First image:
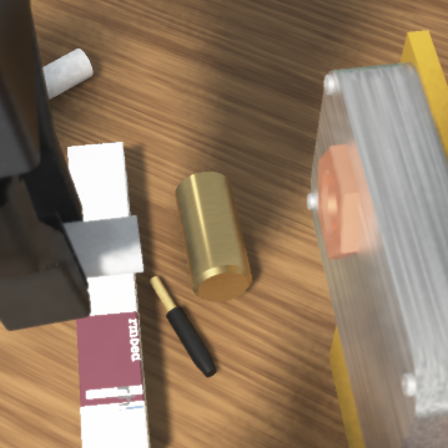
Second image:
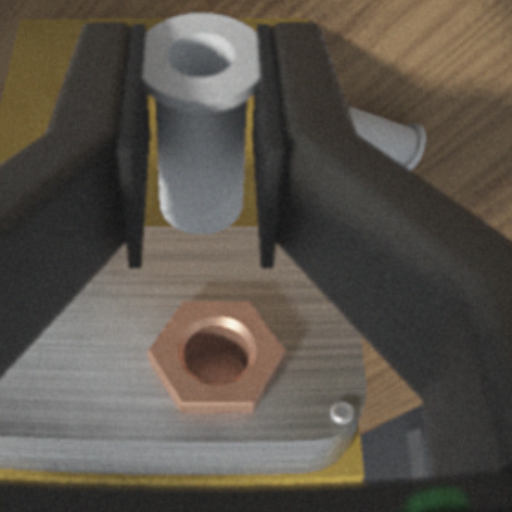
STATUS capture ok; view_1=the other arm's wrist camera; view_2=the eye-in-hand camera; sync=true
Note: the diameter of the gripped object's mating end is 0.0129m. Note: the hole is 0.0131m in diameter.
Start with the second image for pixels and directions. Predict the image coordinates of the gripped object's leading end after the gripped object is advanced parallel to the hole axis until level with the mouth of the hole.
(201, 340)
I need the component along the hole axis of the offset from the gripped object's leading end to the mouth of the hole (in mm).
44 mm
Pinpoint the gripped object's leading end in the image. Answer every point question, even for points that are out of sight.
(201, 201)
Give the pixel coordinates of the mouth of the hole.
(216, 350)
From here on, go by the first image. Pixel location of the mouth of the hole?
(329, 205)
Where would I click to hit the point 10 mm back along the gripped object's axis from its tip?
(96, 248)
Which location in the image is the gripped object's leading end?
(140, 243)
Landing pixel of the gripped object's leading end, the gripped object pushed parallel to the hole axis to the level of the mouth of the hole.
(330, 222)
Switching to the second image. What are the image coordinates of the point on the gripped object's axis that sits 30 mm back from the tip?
(201, 58)
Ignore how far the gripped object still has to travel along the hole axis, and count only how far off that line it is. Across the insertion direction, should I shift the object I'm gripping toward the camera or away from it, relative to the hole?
I should shift it toward the camera.
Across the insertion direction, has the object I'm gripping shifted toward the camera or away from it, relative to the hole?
It has shifted away from the camera.
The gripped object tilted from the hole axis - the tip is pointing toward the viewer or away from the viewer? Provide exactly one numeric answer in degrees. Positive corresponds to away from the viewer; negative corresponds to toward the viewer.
0
